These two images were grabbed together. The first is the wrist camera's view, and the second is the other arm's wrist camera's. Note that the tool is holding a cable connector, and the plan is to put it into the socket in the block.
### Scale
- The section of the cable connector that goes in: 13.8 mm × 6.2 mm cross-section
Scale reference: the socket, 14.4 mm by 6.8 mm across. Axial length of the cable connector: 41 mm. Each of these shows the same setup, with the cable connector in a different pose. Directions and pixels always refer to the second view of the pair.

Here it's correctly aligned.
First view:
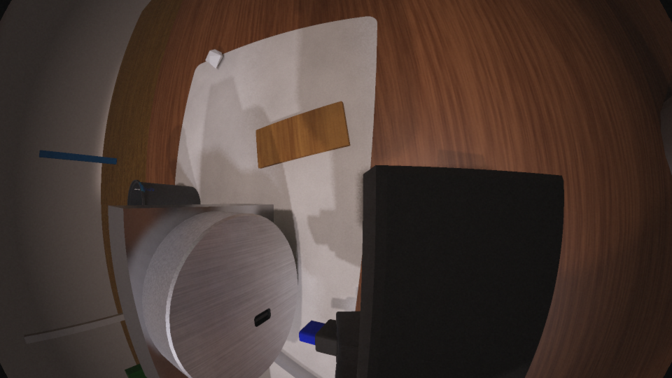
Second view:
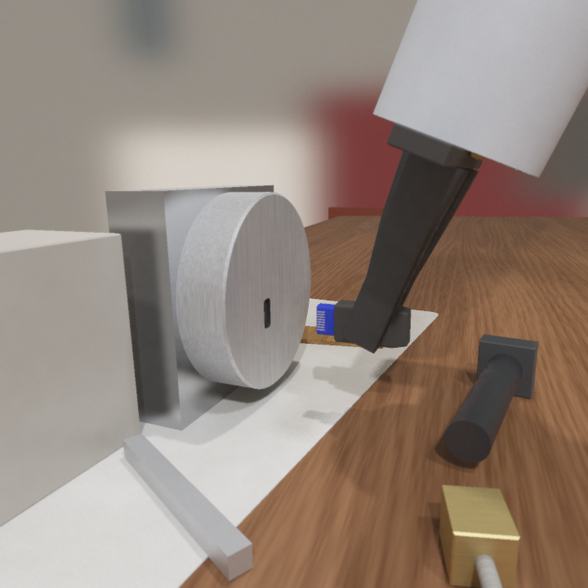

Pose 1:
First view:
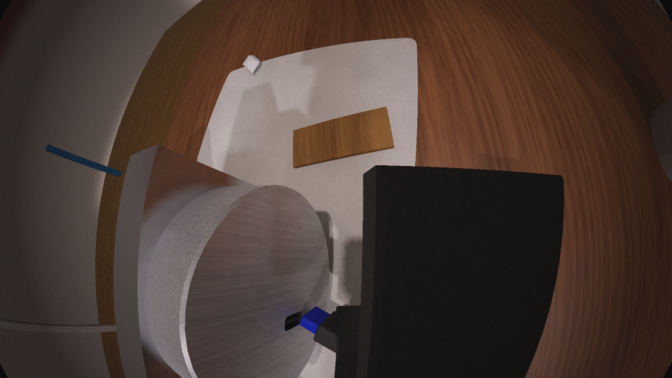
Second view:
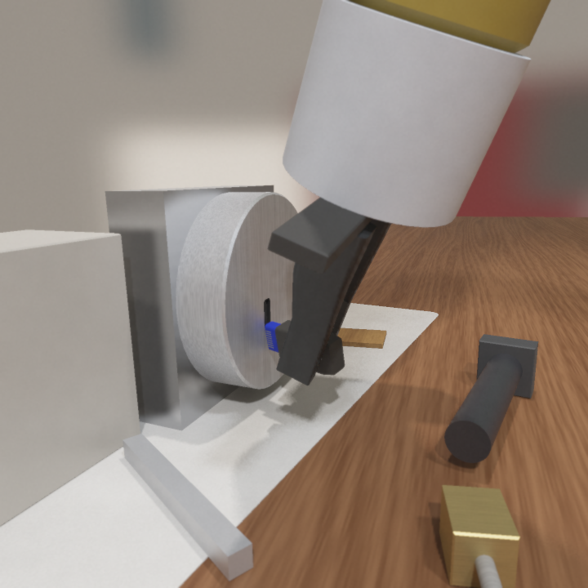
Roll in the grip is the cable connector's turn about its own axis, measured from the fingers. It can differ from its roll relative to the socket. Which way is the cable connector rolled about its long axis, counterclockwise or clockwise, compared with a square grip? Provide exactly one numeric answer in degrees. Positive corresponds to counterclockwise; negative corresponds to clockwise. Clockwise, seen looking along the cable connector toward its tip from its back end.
-0.5
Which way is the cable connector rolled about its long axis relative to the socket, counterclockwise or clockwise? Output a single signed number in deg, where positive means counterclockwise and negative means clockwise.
11.9
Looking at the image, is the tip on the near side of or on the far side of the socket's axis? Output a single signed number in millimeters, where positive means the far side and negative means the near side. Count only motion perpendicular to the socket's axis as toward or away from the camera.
3.8
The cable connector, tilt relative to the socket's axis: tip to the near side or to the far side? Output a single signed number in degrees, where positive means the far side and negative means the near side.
18.5
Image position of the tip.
(270, 335)
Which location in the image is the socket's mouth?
(267, 313)
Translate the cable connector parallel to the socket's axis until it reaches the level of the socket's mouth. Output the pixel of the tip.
(268, 335)
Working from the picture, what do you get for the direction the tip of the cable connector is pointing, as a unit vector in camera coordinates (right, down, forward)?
[-0.72, -0.17, 0.67]
